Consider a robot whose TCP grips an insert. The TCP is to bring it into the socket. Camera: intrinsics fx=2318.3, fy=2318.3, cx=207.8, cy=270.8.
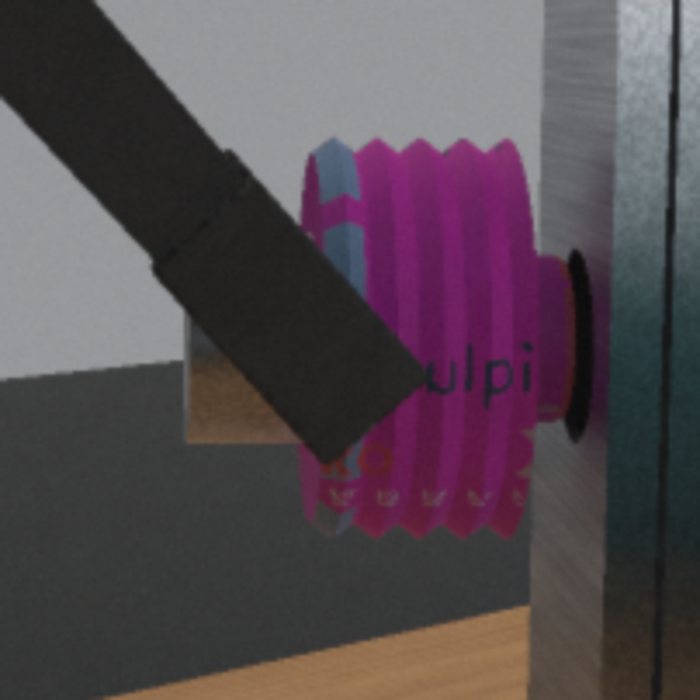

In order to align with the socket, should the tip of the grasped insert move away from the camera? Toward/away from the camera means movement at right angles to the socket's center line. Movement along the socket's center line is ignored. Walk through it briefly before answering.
Leading end at (559,338), socket at (574,345)
Gap along the axis ≈ 0.9 mm
Pushed straight in, it lands at (567,338)
Its miss has a component of 7.8 px away from the camera
Scale that way ≈ 1.62 px/mm
Offset = 7.8 / 1.62 = 4.8 mm
Answer: no
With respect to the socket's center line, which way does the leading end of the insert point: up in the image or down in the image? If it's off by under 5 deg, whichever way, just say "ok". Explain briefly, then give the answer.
Leading end at (559,338)
30 mm back along its center line: (309,337)
If it were straight, that would be at (309,337)
The difference has a component of 0.0 px down in the image
At about 8.39 px/mm, that's 0.0 / 8.39 = 0.0 mm
Its tail end leans asin(0.0 / 30) = 0° that way
Answer: ok
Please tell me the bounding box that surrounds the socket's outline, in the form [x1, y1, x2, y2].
[558, 256, 592, 435]
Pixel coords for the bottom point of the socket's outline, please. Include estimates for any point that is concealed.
(574,435)
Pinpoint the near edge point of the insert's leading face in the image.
(575,338)
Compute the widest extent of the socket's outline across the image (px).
178 px
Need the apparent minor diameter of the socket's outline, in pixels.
35 px
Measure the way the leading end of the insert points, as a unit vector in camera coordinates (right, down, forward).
[1.00, 0.01, 0.04]
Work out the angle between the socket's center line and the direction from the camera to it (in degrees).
79 deg
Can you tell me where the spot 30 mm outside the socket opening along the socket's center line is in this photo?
(320,344)
